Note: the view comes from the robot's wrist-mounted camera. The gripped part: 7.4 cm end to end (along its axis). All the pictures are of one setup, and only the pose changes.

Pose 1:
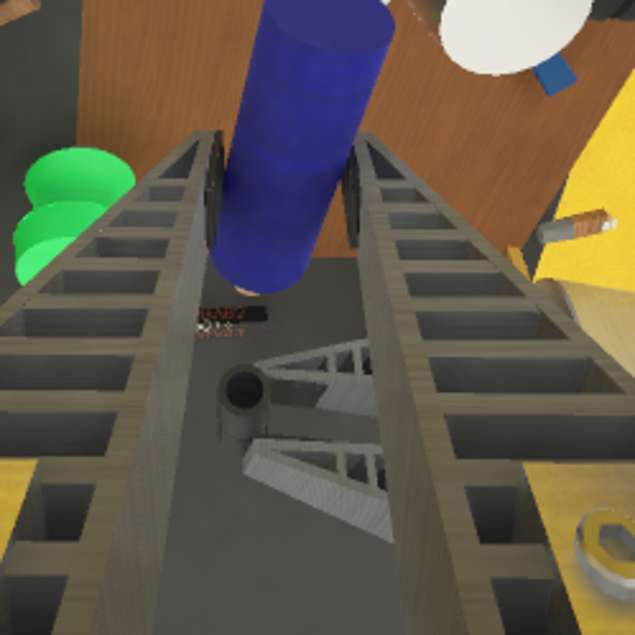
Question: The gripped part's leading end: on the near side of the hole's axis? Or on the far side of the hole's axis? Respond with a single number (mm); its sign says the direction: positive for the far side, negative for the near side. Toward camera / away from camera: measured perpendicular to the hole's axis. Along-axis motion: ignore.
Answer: 0.0

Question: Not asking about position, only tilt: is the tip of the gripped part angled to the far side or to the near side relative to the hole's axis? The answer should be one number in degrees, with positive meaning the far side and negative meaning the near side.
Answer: 0

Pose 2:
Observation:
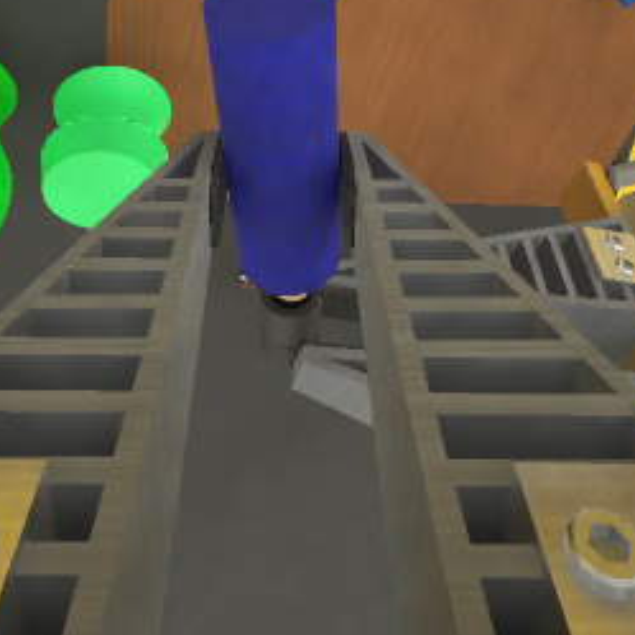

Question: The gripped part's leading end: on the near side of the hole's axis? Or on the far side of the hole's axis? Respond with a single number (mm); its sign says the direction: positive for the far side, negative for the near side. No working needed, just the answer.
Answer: -2.4

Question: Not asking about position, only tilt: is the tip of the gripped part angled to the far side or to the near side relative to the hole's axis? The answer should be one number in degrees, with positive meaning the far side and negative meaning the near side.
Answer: -2

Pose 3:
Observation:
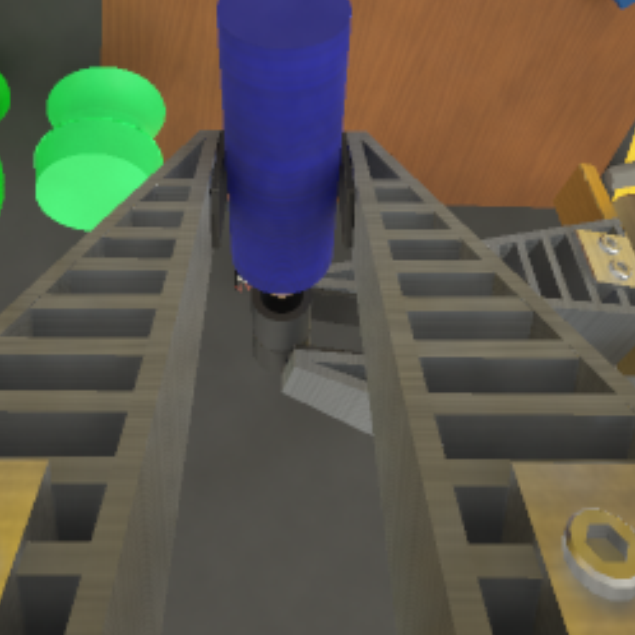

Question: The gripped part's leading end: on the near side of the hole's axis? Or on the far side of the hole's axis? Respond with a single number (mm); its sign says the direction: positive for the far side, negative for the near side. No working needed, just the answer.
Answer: 0.0

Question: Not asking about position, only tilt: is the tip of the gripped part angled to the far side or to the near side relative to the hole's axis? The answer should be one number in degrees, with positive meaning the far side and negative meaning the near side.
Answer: 0

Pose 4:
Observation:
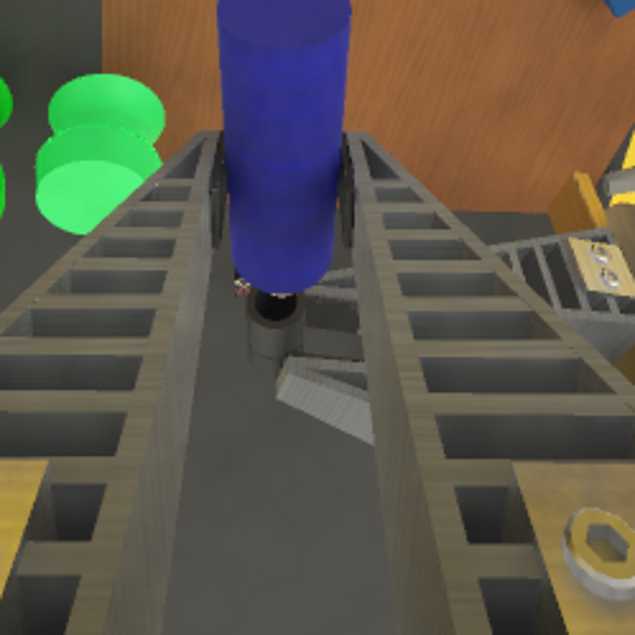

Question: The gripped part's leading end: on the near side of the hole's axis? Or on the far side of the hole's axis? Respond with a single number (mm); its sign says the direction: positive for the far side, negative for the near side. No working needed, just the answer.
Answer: -0.8

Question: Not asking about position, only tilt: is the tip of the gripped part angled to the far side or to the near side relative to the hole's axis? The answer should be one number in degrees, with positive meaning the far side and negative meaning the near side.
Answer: 0

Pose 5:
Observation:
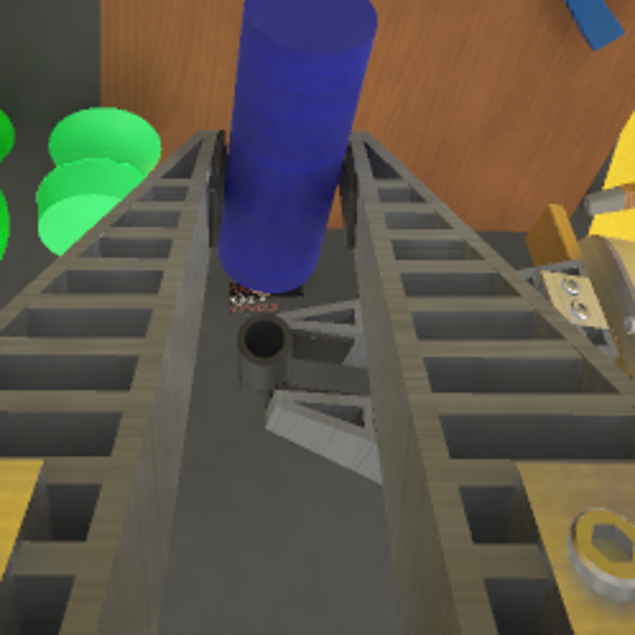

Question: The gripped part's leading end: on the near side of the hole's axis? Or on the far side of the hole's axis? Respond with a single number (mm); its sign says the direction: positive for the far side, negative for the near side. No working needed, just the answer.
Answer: -1.9

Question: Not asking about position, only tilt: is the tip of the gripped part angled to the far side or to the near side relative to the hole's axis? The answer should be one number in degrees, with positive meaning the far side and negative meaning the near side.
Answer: +1

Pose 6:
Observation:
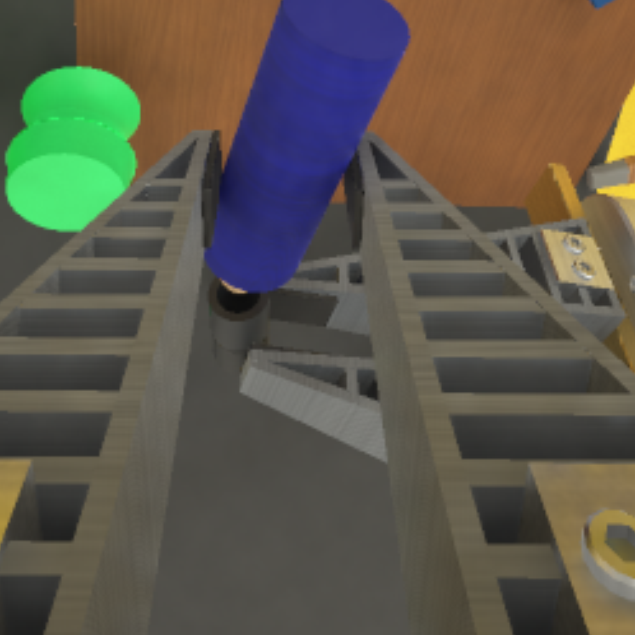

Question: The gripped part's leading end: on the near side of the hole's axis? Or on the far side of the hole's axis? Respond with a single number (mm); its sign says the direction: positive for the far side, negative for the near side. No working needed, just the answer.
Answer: 0.0

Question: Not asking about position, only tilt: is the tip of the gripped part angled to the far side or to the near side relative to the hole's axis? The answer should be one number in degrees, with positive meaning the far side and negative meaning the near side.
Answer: +2

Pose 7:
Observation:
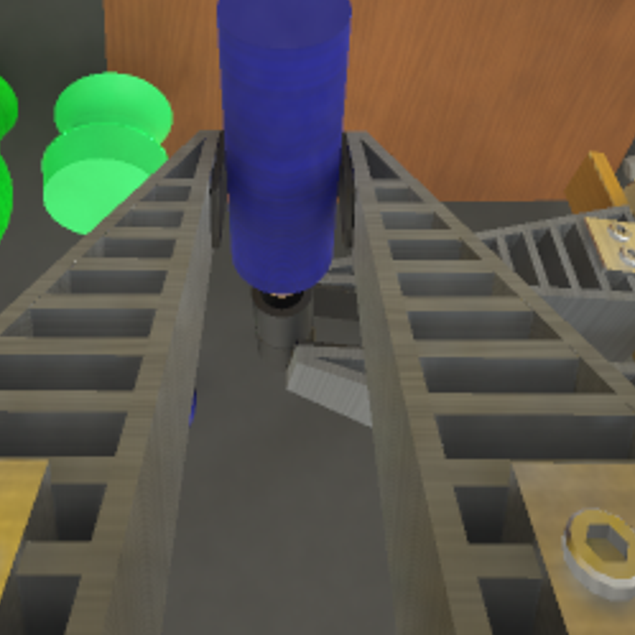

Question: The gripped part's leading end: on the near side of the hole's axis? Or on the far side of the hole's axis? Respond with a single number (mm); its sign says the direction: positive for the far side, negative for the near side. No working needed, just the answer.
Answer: 0.0

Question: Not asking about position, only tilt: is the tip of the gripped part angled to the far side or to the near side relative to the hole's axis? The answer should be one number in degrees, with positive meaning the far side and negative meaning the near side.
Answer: +1

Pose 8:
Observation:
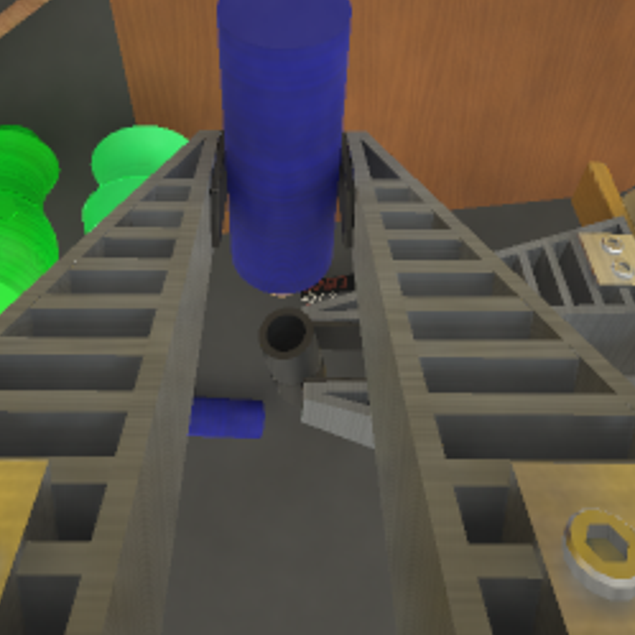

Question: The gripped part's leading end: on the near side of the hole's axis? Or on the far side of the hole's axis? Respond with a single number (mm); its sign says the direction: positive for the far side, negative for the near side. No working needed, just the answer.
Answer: -4.1

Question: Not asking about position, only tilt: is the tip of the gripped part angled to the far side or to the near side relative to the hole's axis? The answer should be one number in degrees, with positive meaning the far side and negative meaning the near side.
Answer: +3
